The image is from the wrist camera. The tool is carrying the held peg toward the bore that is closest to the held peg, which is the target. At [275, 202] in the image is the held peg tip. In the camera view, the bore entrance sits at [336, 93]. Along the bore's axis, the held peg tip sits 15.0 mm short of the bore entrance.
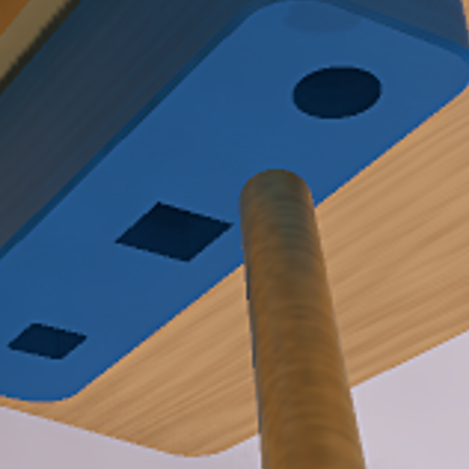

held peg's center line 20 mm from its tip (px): [290, 306]
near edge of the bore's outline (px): [334, 66]
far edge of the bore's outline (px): [338, 118]
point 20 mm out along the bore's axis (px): [357, 255]
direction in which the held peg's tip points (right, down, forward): [0.00, -0.30, 0.96]
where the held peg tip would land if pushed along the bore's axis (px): [265, 82]
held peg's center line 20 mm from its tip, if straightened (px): [291, 390]
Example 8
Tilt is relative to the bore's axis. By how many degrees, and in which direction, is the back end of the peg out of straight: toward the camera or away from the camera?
32°, toward the camera
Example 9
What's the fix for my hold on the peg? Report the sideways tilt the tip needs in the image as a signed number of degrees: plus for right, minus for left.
3°
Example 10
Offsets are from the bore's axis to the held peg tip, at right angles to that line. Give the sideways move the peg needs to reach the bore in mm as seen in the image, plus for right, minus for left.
+7.6 mm
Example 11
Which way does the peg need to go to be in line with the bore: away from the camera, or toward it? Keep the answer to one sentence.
It needs to go away from the camera.
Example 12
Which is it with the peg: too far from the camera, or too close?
Too close to the camera, 3.3 mm.
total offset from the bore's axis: 8.3 mm
